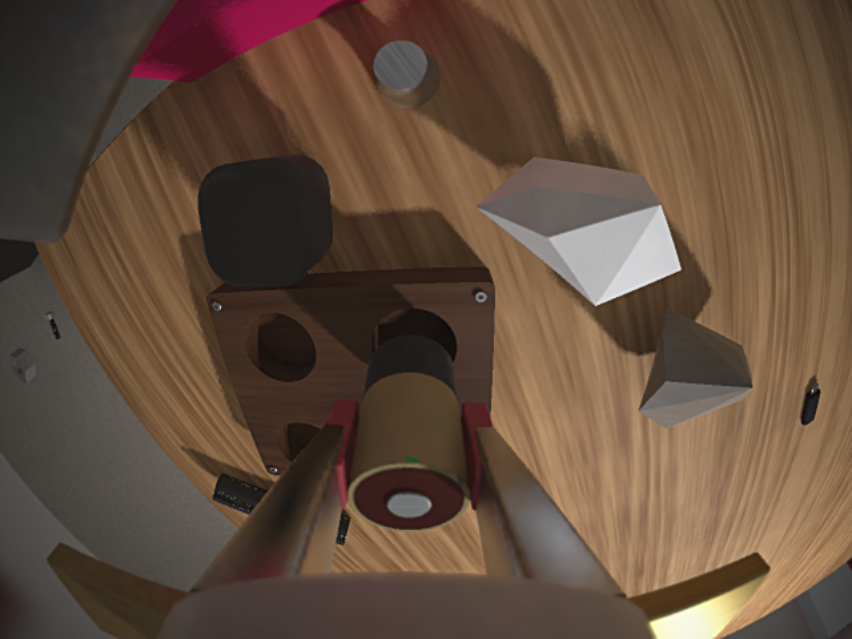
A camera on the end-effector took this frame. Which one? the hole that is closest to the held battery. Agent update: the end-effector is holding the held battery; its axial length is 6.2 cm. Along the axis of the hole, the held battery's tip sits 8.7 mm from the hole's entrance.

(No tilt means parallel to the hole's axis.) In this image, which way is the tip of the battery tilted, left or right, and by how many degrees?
Left, 5 degrees

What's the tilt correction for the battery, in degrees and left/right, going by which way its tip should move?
5° right

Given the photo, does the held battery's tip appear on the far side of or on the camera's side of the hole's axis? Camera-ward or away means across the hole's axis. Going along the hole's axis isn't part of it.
Far side

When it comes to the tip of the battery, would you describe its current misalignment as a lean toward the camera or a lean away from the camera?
Toward

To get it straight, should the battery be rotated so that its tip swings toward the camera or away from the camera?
Away from the camera

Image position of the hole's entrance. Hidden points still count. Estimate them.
[413, 347]

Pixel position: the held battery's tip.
[410, 371]

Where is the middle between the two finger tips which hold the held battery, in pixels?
[409, 422]

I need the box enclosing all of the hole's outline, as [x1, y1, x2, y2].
[371, 308, 456, 382]

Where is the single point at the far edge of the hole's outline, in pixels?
[408, 382]

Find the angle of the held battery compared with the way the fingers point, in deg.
12°

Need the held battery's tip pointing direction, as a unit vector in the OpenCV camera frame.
[-0.02, -0.47, 0.88]

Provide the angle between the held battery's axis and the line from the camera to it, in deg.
36°

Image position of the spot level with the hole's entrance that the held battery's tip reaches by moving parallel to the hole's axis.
[412, 359]
